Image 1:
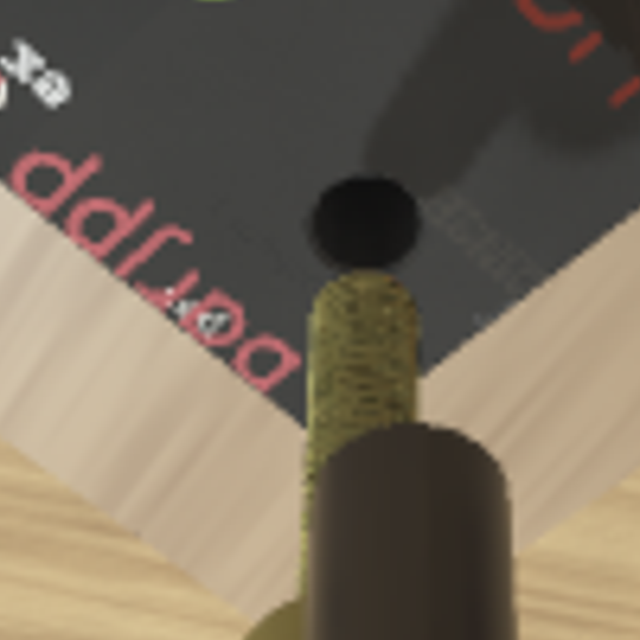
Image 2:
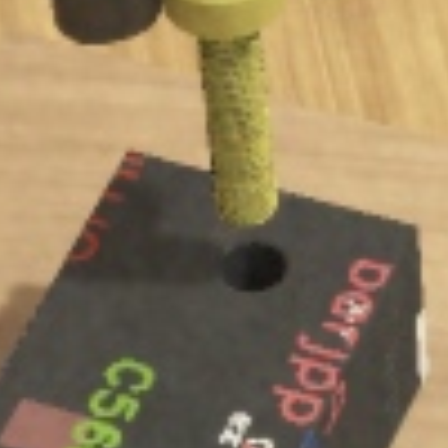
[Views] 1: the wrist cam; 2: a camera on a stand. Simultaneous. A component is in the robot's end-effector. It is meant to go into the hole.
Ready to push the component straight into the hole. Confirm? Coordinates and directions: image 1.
Yes. It's lined up and straight, so slide it straight in.
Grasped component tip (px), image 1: [365, 315]
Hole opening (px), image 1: [366, 227]
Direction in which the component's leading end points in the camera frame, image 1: [0.01, -0.72, 0.70]
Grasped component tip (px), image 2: [246, 204]
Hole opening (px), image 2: [252, 264]
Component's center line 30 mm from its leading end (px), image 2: [229, 40]
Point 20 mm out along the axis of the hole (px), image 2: [241, 159]
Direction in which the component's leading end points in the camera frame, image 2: [0.07, 0.69, 0.72]
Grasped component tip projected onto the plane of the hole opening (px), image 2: [252, 264]
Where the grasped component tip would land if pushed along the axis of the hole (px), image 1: [366, 227]
